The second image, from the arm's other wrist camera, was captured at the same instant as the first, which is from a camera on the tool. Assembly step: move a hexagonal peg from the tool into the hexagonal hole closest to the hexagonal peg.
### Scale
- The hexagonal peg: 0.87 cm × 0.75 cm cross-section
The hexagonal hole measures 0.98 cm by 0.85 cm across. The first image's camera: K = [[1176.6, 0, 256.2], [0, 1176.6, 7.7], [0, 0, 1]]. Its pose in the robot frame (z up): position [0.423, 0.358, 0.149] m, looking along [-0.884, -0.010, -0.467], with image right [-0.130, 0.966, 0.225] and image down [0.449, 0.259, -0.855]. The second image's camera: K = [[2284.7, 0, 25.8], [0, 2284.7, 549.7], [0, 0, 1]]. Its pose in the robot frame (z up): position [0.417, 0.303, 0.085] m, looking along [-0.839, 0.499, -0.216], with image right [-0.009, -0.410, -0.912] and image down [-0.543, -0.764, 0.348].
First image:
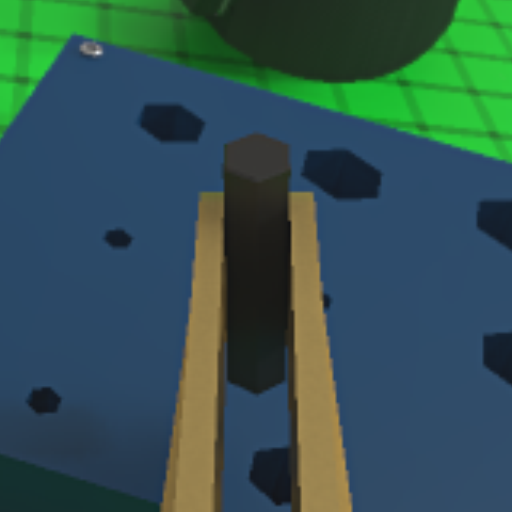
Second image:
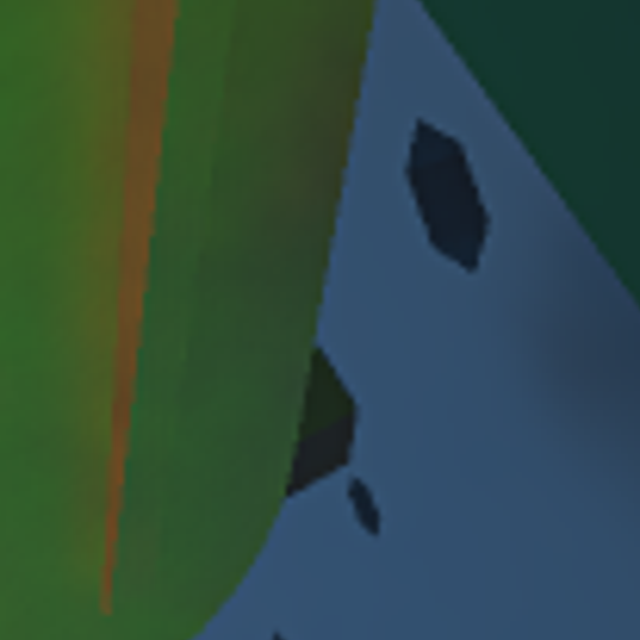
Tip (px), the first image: [256, 369]
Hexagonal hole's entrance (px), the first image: [282, 475]
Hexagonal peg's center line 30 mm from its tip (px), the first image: [256, 197]
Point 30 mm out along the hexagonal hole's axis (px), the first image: [342, 306]
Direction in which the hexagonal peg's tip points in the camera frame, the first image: [0.00, 0.83, 0.56]
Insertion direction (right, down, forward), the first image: [-0.22, 0.86, 0.47]
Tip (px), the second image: [314, 398]
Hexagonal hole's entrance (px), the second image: [446, 196]
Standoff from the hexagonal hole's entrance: 12.0 mm
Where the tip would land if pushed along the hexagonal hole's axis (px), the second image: [493, 331]
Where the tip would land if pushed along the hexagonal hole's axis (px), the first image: [236, 433]
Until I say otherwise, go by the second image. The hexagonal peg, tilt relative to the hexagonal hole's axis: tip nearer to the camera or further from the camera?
Further
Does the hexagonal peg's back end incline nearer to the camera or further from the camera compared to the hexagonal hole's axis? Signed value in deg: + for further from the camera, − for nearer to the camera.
-12.5
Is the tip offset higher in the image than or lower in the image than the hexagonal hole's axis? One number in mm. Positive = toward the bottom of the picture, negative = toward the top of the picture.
8.5
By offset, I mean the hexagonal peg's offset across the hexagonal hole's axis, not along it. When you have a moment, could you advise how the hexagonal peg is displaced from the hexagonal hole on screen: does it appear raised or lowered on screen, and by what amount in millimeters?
Lowered, 8.5 mm
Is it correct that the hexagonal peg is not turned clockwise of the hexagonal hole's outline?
Yes
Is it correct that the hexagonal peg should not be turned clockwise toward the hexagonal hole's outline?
No
